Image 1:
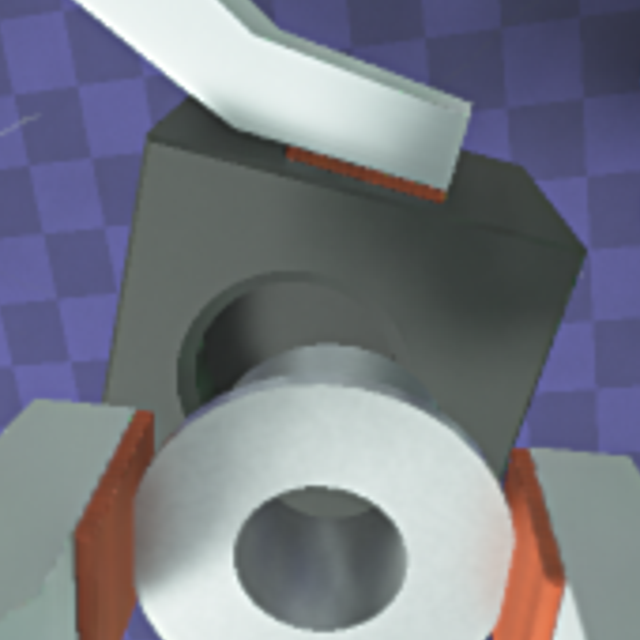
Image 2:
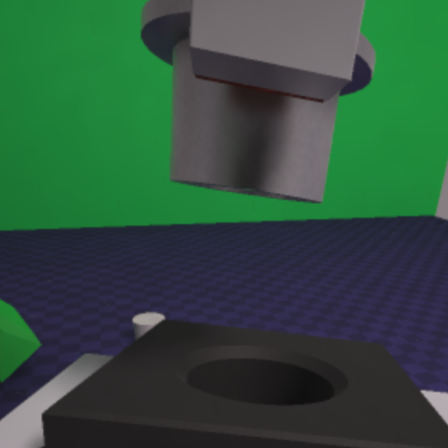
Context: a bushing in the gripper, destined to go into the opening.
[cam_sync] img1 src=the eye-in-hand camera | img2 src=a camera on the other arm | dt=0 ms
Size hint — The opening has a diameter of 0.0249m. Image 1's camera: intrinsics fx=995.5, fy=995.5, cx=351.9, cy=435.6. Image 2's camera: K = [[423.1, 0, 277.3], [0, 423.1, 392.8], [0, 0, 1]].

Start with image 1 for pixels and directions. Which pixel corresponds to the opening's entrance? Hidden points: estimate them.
(294, 384)
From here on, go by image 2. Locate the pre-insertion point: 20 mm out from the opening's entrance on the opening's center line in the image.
(275, 244)
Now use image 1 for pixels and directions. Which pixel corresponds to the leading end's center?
(330, 456)
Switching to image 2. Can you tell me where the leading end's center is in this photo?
(247, 192)
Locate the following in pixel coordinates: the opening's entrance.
(262, 370)
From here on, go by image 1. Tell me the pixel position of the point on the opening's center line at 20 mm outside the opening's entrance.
(283, 459)
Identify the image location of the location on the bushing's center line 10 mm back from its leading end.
(325, 509)
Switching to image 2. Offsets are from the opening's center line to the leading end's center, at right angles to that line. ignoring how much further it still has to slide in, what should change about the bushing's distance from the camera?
make it closer
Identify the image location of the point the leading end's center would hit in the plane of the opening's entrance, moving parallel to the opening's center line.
(234, 359)
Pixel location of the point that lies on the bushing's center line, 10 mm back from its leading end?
(254, 115)
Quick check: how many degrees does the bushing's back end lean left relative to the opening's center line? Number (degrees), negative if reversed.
-1
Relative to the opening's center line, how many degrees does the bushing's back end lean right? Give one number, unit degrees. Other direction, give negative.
1
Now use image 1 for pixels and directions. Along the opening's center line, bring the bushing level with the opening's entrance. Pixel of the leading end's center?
(335, 354)
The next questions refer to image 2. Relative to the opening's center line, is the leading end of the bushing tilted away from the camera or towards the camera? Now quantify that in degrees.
1° away
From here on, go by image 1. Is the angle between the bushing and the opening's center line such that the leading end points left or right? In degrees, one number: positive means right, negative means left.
1
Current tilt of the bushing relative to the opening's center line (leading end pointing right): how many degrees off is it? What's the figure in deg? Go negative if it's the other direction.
1
